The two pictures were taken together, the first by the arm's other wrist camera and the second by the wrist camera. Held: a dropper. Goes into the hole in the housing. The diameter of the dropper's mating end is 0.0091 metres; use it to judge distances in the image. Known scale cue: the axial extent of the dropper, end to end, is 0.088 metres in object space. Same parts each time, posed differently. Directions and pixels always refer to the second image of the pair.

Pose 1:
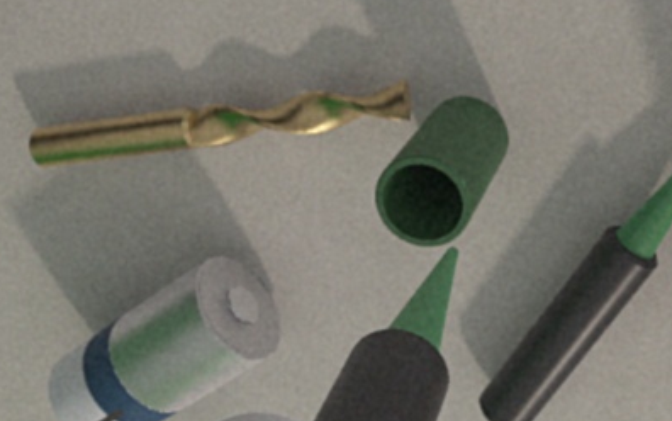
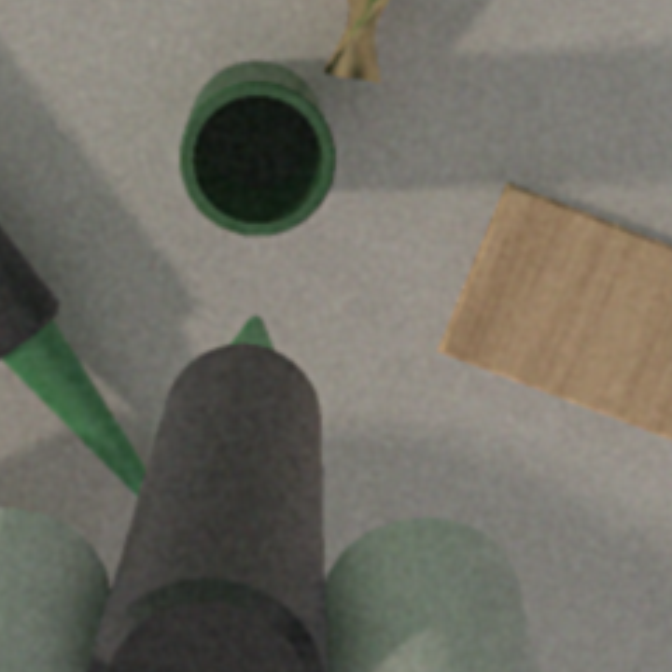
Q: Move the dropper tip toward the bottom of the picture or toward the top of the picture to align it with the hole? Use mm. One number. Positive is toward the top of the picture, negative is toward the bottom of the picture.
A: 13.6
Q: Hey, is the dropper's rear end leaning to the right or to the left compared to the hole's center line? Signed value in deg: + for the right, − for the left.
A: -2
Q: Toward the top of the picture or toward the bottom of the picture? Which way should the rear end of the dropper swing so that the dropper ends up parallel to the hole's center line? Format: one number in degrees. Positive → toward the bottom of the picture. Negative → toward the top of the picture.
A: -1
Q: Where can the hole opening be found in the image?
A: x=257, y=160
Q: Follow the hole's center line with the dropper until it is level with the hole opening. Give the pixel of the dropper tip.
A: x=254, y=273

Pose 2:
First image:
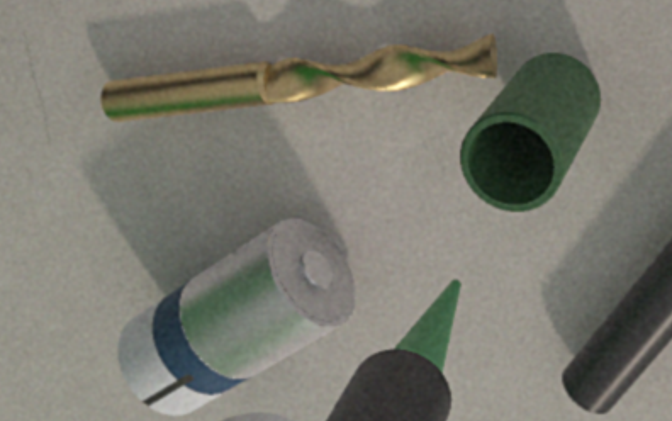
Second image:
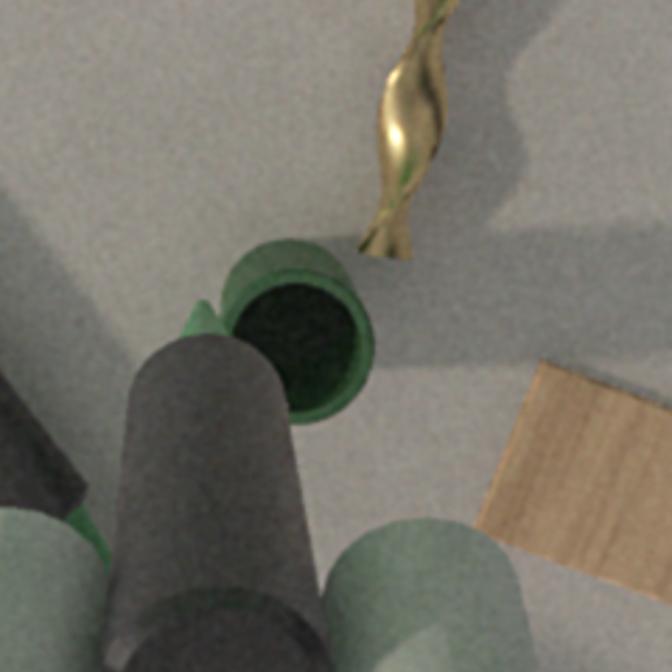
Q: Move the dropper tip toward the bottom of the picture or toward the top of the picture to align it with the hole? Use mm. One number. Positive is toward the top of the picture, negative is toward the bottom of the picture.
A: -7.8
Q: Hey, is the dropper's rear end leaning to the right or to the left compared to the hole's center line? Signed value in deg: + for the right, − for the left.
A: 2
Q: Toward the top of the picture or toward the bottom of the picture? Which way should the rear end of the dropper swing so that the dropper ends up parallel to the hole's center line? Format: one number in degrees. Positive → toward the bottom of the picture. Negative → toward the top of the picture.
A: -7
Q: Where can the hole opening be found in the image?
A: x=295, y=348
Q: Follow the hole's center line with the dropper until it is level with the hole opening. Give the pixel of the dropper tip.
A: x=207, y=282

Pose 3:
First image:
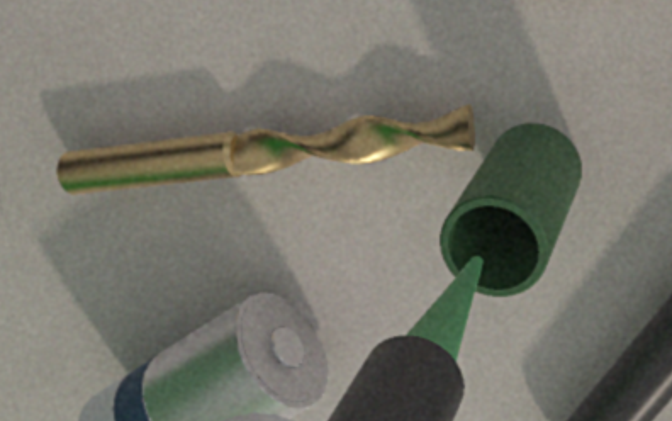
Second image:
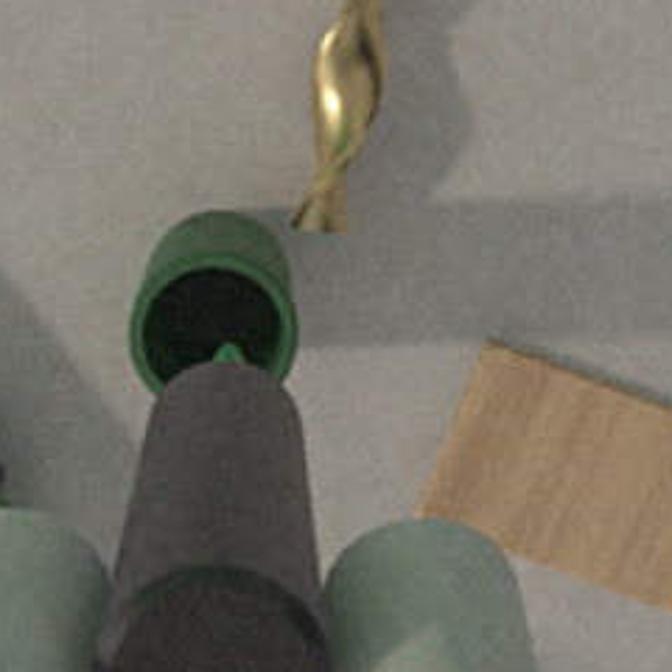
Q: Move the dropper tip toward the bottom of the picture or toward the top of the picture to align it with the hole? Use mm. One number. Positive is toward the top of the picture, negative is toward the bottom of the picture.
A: 0.1
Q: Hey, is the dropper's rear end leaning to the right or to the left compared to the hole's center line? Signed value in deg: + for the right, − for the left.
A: 0
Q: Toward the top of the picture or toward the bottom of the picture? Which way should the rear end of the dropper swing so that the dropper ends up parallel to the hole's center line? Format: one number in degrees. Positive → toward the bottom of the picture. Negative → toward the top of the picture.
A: 0
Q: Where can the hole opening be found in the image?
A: x=213, y=336
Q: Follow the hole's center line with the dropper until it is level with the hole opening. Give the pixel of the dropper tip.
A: x=230, y=336

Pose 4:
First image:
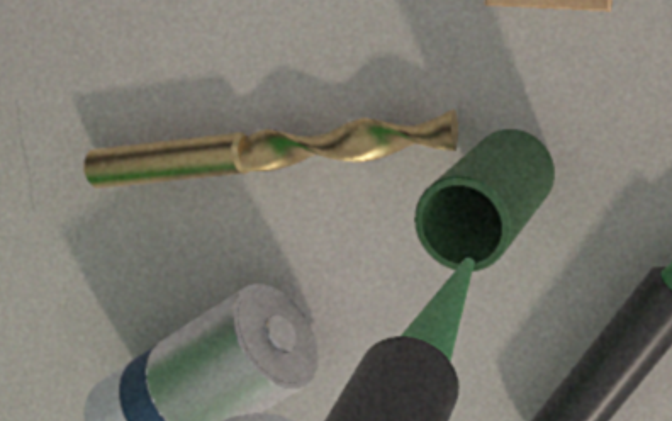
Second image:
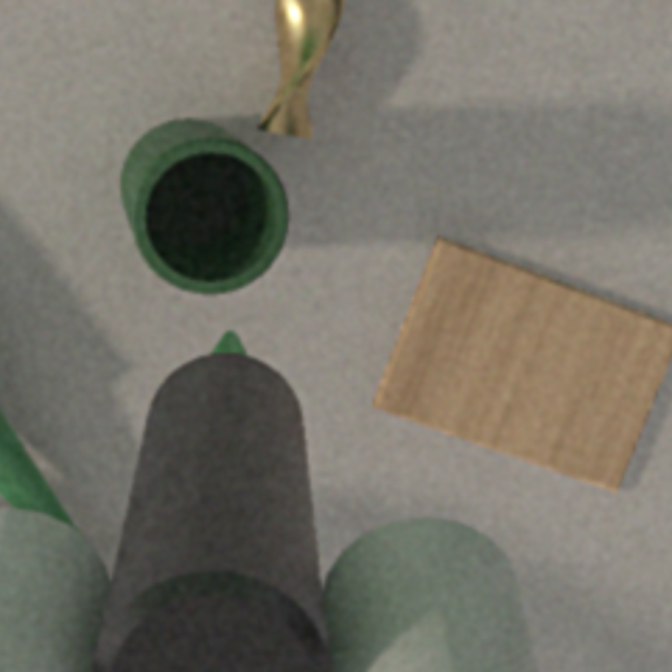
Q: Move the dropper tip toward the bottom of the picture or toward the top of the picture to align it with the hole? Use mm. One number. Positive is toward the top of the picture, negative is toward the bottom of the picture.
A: 9.6
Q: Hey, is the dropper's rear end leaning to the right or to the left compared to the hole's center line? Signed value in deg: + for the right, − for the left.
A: -6
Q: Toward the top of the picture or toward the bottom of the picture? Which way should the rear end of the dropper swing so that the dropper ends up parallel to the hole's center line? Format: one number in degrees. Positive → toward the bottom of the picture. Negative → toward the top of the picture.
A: -2
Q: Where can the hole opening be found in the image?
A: x=211, y=217
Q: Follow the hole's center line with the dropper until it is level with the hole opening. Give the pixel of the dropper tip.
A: x=209, y=298

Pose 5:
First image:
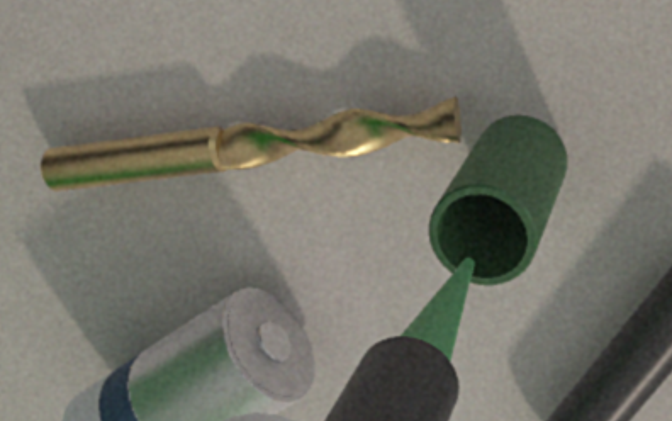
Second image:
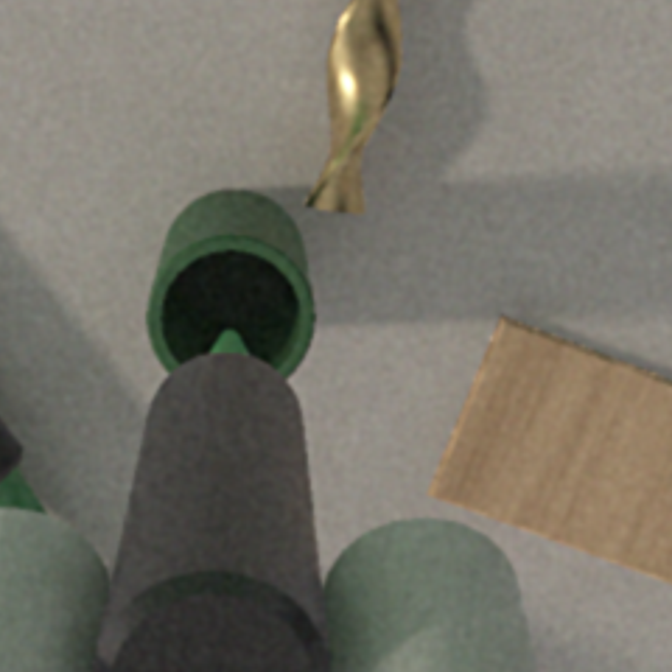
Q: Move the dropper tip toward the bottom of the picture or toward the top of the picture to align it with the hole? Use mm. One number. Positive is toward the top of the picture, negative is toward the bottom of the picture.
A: 0.0
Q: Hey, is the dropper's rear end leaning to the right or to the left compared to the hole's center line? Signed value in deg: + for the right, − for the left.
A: 0
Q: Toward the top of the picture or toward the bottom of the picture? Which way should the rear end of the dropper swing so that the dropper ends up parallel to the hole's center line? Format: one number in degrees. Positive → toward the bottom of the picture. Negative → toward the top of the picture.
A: 0
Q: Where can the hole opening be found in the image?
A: x=231, y=318
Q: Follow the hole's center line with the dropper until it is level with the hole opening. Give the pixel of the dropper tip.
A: x=231, y=318
